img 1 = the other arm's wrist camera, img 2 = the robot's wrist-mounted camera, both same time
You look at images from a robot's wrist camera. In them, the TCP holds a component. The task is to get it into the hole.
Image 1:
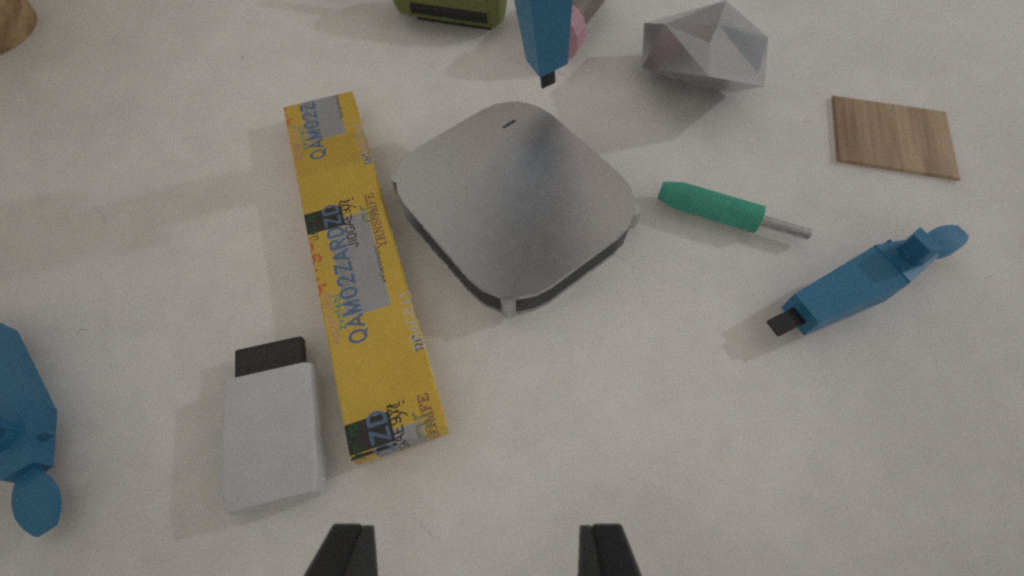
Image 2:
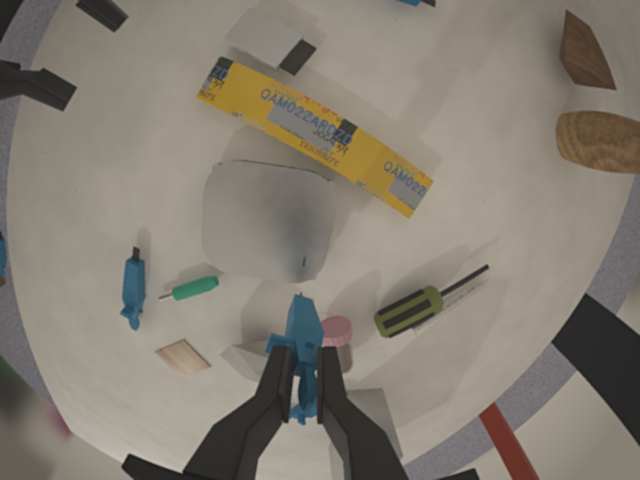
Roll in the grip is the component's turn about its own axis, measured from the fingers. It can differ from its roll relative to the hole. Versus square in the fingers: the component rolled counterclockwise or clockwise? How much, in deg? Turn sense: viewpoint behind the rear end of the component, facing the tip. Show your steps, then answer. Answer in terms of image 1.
Across its tip, its midline runs from [541, 88] to [555, 81]
Square in the fingers, that would run from [543, 89] to [553, 80]
So it's rolled about 21° clockwise
Answer: Clockwise, 21 degrees
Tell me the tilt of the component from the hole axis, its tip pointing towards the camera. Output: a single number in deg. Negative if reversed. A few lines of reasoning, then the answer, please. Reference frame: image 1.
If it were straight, the component would be seen about 49° from end-on
It's seen about 45° from end-on
Its rear end leans 49 - 45 = 4° towards the camera, so its tip points away from the camera
Answer: -4
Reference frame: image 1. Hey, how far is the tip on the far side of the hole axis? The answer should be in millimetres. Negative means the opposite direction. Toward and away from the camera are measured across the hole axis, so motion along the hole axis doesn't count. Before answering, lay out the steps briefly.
Image 1: tip at [548, 85], hole at [508, 124]
Image 2: tip at [299, 296], hole at [304, 261]
Let g be the gap along the axis, d the offset away from image 1's camera, and s the offset to the right in image 1
s ≈ 14.8 mm
In image 1 it looks 14.1 mm out along the axis: 0.71 g + 0.71 d - 0.03 s = 14.1
In image 2 it looks -3.1 mm across the axis (right is positive): 0.63 d - 0.78 s = -3.1
Solving: g = 7.1 mm, d = 13.4 mm
Answer: 13.4
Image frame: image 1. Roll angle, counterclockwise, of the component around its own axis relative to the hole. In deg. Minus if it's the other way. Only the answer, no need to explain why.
-11
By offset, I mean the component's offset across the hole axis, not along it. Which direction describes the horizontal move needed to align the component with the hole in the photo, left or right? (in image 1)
Left
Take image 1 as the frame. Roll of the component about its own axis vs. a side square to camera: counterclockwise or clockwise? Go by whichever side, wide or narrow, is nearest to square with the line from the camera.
Counterclockwise
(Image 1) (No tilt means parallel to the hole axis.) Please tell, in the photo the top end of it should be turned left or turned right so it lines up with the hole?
right
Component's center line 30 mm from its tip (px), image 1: [543, 17]
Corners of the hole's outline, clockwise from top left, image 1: [501, 126], [514, 119], [516, 121], [503, 128]
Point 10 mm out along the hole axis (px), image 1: [508, 104]
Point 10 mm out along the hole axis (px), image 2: [304, 269]
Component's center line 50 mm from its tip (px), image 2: [303, 347]
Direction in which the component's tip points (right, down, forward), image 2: [-0.10, -0.24, 0.97]
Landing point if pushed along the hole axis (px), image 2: [299, 289]
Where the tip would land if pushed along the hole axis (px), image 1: [547, 100]
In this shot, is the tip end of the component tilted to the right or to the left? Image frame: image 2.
It's tilted to the left.
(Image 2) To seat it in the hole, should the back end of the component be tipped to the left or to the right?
left
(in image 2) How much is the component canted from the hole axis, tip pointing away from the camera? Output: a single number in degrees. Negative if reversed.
6
